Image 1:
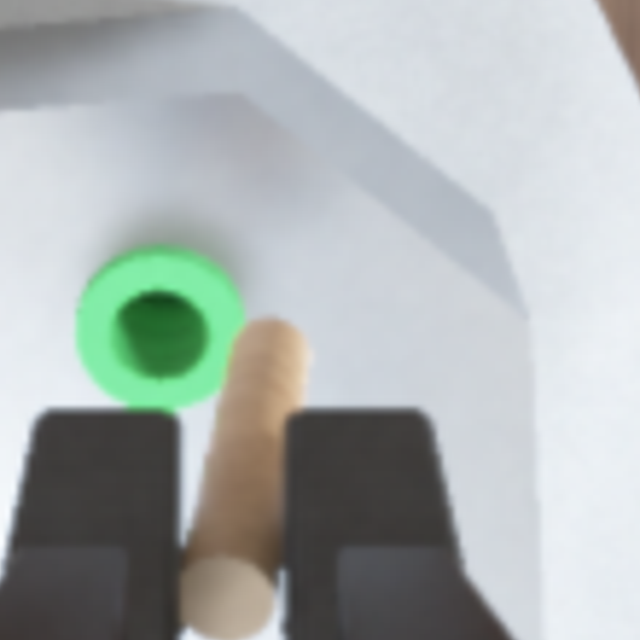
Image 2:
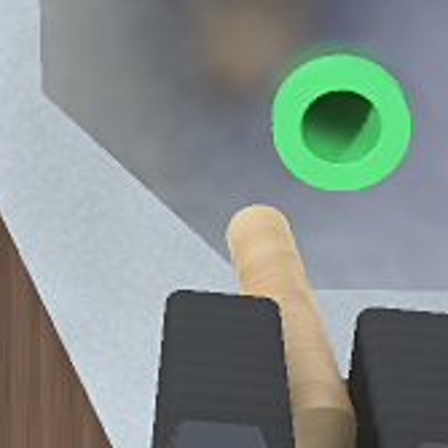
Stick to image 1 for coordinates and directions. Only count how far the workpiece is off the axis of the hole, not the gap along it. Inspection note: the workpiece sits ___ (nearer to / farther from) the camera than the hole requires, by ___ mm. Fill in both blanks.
Nearer to, 5 mm

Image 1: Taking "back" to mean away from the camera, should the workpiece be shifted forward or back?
back

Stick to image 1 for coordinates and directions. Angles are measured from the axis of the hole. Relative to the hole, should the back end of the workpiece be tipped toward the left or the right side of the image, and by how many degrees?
Toward the right side, 6 degrees

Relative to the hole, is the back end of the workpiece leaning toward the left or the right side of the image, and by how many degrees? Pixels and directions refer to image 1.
Toward the left side, 6 degrees

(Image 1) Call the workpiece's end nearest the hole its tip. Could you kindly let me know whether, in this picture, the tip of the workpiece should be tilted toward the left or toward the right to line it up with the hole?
The tip should be tilted toward the left.

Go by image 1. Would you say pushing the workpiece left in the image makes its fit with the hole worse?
No

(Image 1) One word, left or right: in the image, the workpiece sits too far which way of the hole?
right
